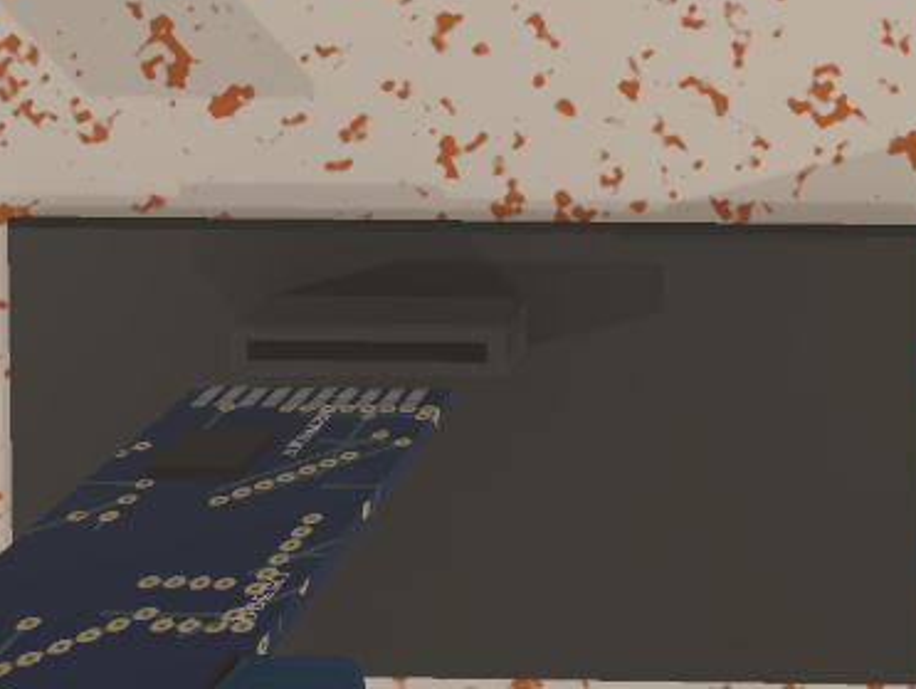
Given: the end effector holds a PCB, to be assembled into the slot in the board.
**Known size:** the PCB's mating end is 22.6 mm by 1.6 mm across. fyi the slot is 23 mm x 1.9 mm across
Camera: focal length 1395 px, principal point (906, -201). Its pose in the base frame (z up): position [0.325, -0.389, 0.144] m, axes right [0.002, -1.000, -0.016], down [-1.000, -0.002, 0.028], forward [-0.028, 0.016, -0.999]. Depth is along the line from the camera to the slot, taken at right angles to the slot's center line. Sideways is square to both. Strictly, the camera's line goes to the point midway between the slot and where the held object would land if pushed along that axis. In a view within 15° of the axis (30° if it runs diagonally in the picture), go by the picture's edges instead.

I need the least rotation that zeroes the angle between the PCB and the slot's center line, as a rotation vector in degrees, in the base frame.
[0, 0, 0]
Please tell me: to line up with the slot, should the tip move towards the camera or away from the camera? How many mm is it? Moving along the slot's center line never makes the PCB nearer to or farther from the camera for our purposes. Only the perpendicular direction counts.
0 mm
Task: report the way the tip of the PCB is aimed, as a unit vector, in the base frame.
[0.00, 0.00, -1.00]
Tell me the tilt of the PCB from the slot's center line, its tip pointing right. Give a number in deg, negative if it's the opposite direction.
0
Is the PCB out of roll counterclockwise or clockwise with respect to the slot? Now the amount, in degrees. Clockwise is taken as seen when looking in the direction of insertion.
0°
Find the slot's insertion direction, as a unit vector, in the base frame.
[0.00, 0.00, -1.00]
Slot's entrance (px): (367, 351)
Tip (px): (325, 395)
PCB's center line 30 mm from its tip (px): (131, 599)
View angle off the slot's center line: 31°
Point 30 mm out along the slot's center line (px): (203, 524)
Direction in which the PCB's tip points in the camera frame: [0.02, -0.03, 1.00]
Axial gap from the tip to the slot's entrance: 9 mm
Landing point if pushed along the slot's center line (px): (367, 350)
